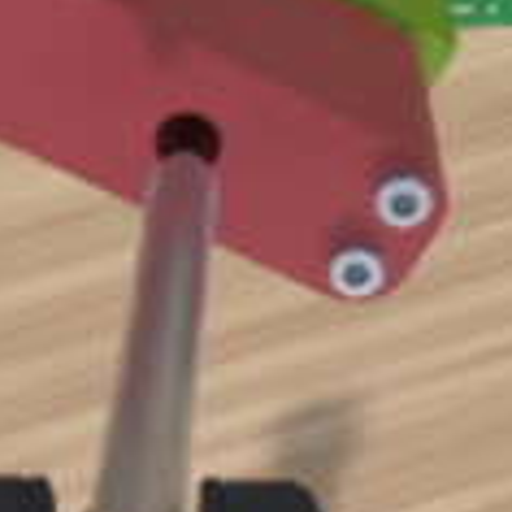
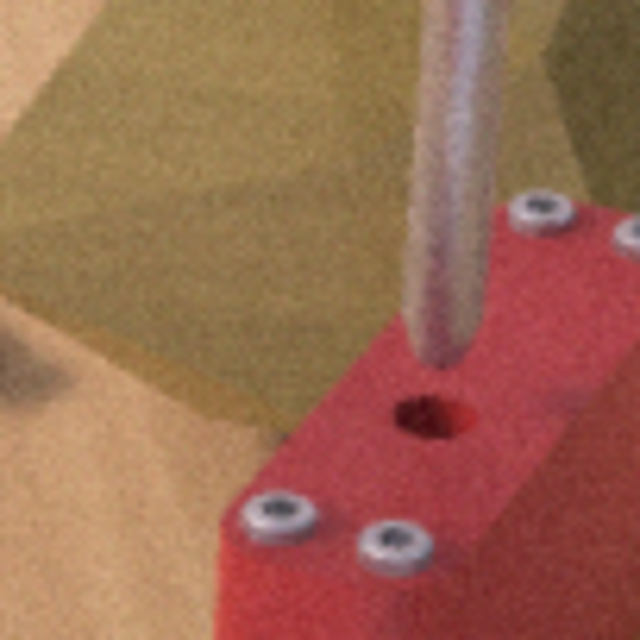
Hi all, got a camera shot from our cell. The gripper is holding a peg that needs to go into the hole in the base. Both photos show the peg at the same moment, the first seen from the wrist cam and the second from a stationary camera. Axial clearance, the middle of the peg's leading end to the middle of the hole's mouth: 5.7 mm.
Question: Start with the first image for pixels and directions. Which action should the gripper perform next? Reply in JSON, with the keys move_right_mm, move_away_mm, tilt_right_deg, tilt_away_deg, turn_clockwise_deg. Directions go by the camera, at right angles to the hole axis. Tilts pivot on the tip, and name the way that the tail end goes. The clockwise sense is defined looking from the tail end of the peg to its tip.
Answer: {"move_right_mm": -0.1, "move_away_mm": 0.0, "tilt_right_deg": 0, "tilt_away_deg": 0, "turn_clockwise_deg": 0}
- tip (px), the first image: (185, 168)
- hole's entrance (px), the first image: (187, 143)
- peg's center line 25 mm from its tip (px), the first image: (166, 303)
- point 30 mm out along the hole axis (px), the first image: (165, 299)
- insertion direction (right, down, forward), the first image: [0.02, -0.43, 0.90]
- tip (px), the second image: (439, 357)
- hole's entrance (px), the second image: (434, 417)
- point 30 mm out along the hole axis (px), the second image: (460, 88)
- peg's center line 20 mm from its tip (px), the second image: (457, 137)
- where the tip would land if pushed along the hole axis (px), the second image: (434, 418)
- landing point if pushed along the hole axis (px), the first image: (189, 143)
